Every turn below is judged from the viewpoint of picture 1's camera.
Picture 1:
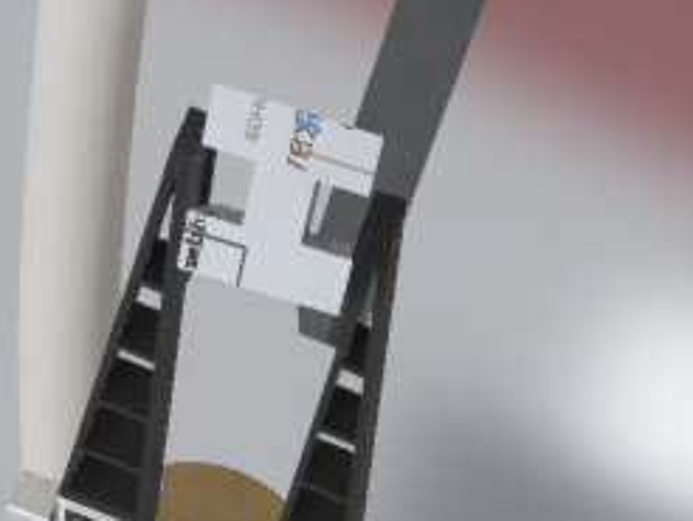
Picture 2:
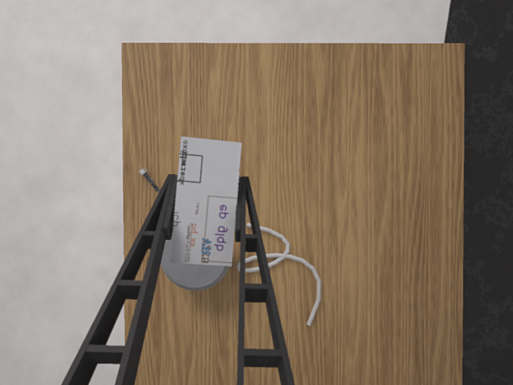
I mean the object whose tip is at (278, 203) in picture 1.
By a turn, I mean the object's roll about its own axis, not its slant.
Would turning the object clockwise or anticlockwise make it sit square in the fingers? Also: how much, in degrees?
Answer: clockwise, 6°
